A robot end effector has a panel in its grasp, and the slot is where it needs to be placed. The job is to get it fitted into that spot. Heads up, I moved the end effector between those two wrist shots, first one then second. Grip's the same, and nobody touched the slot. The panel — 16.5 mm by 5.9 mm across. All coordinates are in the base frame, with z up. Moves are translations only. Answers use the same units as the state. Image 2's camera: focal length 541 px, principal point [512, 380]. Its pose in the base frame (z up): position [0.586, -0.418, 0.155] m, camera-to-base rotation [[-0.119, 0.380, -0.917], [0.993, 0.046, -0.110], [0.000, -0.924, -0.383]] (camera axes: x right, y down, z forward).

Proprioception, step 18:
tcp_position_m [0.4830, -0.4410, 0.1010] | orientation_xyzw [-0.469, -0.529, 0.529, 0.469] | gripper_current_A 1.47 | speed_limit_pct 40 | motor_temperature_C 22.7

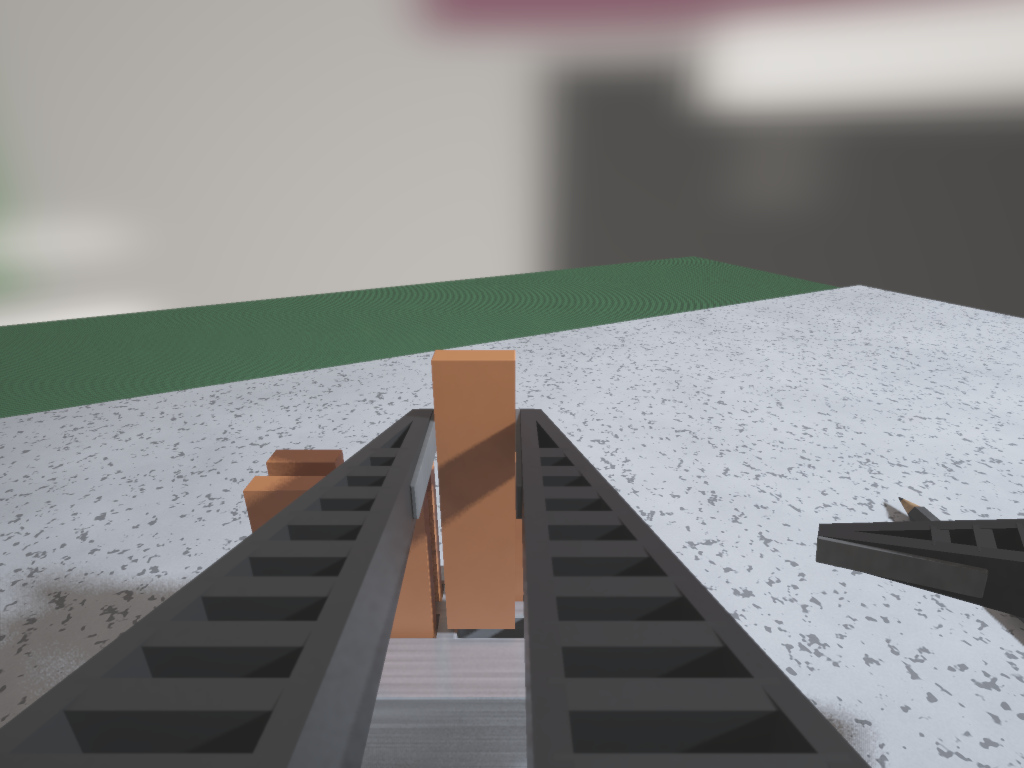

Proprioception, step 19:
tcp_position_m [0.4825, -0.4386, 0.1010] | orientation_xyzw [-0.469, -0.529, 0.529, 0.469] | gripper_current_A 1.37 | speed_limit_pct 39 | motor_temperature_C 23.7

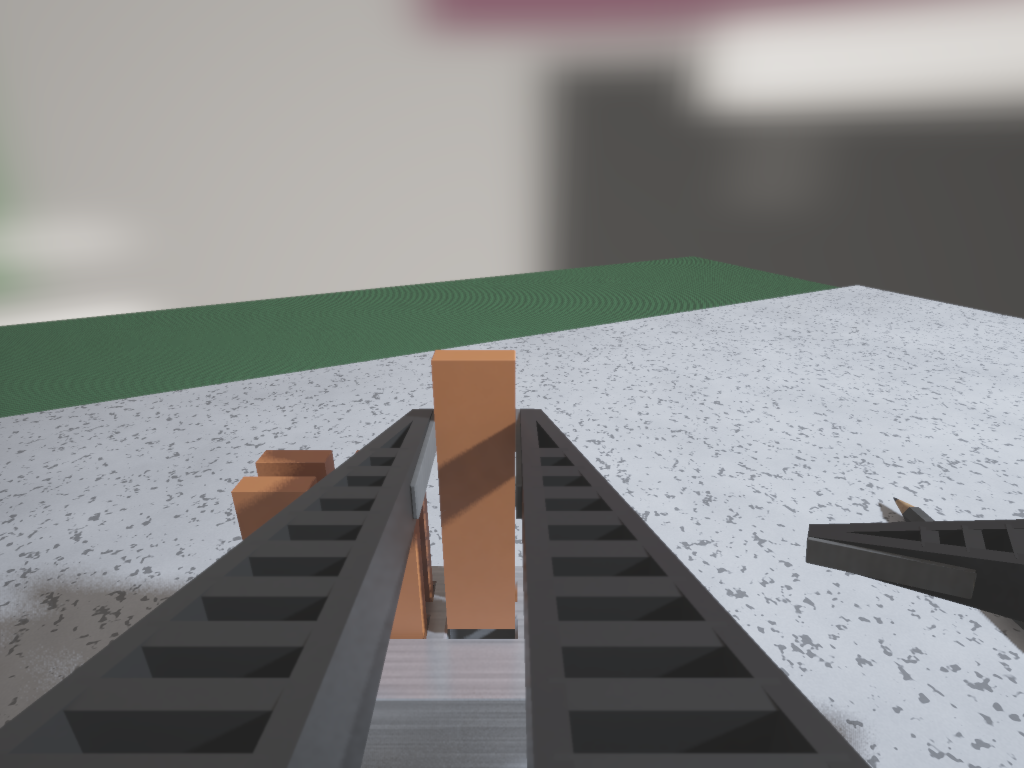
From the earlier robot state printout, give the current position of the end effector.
[0.4825, -0.4386, 0.1010]
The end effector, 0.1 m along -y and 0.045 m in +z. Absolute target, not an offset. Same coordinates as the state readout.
[0.4825, -0.5386, 0.1460]
